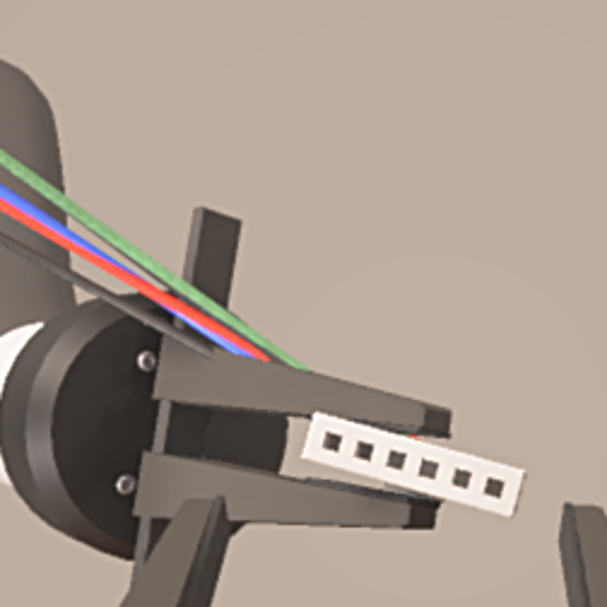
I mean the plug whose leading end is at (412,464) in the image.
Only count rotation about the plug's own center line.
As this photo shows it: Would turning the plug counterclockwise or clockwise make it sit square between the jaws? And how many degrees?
Counterclockwise, 7°

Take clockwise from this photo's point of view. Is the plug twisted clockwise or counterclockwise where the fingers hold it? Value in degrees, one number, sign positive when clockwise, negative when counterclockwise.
+7

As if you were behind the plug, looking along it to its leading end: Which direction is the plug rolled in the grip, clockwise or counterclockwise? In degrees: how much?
Counterclockwise, 7°

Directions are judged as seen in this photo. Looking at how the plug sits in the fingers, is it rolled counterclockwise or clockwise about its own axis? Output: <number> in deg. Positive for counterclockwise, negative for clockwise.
-7
